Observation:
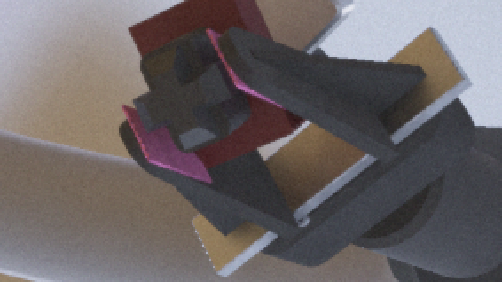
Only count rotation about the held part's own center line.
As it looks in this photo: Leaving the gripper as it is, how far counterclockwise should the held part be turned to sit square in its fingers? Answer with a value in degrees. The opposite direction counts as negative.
+16
